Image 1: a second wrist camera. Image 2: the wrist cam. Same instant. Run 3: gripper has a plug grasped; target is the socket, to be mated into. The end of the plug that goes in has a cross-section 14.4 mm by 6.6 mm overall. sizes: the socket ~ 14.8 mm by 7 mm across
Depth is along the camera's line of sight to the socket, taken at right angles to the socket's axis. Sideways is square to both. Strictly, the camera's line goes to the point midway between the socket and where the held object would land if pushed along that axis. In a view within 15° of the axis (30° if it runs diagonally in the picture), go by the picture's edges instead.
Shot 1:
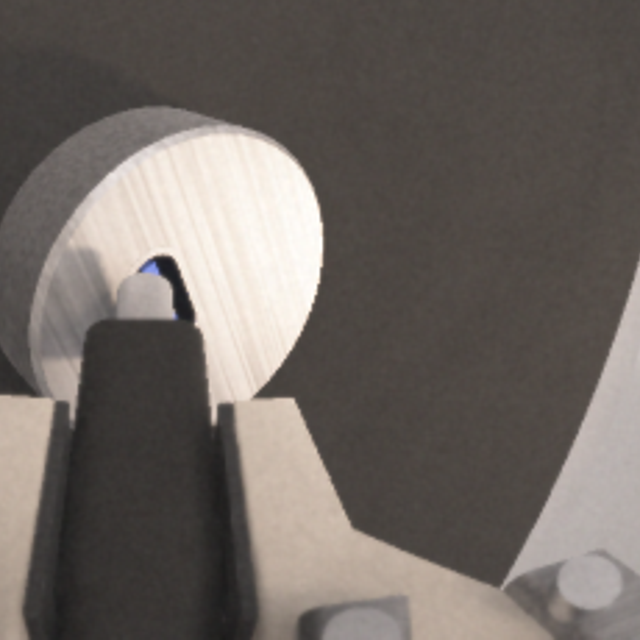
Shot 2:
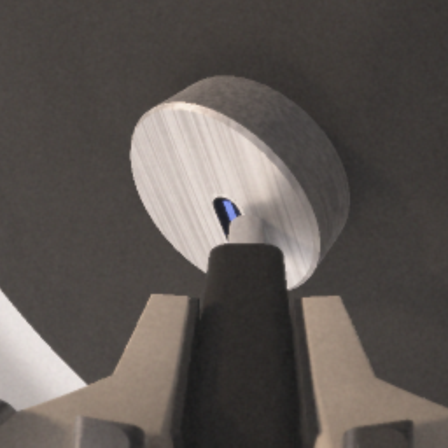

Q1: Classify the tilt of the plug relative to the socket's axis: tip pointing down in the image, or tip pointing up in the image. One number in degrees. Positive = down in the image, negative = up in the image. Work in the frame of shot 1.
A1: -29.6
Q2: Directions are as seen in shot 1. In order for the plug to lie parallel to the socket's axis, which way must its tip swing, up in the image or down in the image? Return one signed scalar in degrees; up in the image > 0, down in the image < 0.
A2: -29.6
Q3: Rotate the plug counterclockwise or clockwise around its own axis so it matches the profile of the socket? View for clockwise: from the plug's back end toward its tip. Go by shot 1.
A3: counterclockwise
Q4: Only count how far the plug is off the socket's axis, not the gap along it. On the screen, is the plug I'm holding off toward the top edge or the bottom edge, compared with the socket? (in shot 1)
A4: bottom
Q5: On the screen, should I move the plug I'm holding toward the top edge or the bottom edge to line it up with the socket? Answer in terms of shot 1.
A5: top
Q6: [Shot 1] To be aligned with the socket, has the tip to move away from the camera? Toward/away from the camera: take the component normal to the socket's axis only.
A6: yes
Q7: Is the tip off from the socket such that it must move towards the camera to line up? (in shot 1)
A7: no
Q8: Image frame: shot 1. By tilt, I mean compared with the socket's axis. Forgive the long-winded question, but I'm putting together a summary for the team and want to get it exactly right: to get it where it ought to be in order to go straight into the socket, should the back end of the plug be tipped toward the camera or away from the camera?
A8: Away
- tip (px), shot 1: (144, 318)
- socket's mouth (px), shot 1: (165, 302)
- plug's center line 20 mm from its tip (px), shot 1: (142, 437)
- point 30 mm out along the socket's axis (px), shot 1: (338, 409)
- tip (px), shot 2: (246, 244)
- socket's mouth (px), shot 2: (233, 226)
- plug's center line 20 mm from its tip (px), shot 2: (245, 318)
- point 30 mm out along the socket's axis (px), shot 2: (128, 324)
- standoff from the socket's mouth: 2.4 mm
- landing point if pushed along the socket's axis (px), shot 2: (253, 236)
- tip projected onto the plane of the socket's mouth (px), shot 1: (133, 310)
